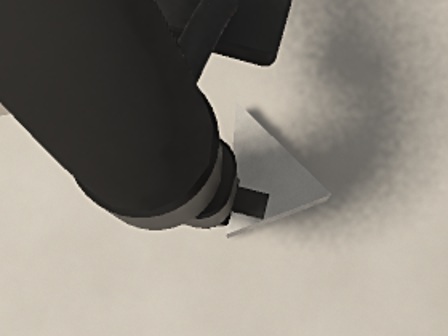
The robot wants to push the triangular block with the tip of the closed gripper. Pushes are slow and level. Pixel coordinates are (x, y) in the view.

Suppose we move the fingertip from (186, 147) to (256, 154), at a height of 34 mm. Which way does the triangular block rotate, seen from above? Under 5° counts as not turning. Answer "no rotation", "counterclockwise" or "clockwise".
clockwise
